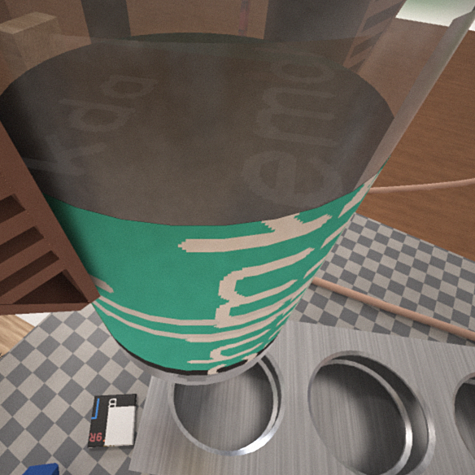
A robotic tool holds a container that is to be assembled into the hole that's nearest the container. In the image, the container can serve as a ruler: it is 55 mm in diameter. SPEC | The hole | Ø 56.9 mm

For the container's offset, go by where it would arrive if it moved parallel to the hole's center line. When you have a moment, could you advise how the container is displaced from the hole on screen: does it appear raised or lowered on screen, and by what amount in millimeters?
Raised, 12.5 mm

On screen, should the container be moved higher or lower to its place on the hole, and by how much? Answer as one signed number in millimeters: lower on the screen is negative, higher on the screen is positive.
-12.5 mm

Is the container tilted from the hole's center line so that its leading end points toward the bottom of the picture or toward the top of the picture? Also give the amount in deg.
1° down

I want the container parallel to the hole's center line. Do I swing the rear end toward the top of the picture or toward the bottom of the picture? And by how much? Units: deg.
1° down

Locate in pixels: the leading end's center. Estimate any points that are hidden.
[195, 299]

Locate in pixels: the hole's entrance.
[226, 386]

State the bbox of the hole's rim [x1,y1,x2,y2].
[171, 334, 281, 450]

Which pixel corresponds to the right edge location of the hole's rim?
[281, 386]

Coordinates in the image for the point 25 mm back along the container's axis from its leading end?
[195, 248]

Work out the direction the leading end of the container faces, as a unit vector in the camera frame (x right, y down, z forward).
[-0.02, 0.55, 0.83]

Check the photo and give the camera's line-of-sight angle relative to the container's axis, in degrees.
31

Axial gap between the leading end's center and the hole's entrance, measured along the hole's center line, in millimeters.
Unclear from nearly end-on: about 54 to 70 mm. A look from the side would settle it.

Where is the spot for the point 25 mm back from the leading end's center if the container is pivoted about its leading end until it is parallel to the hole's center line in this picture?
[195, 250]

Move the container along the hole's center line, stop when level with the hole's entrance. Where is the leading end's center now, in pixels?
[194, 362]
